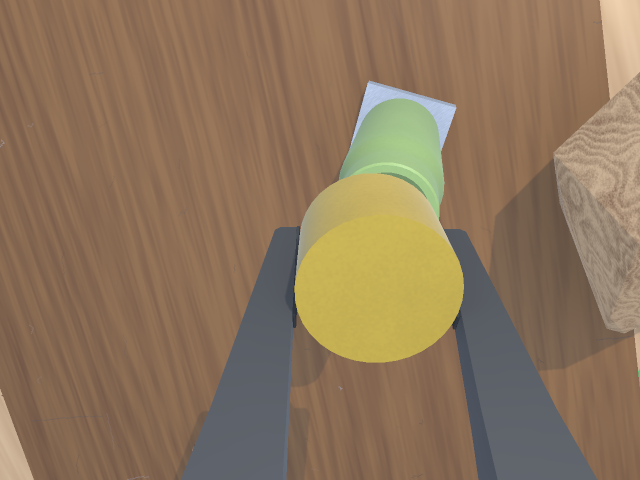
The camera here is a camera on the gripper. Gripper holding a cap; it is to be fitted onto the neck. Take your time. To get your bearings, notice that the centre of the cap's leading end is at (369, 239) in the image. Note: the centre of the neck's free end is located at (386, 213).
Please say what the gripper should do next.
Swing the cap's back end 9 degrees left, pivoting on its leading end. Shift the cap 2.8 mm right and 1.2 mm away from the camera. Then push it straight on.

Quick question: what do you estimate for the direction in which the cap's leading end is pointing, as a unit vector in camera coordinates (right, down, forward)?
[0.01, -0.41, 0.91]

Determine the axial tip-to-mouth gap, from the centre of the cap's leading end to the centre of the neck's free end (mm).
20.3 mm

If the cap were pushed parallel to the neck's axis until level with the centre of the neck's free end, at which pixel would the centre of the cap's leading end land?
(376, 207)

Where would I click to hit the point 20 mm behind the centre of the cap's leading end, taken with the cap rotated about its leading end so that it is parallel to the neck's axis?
(360, 281)
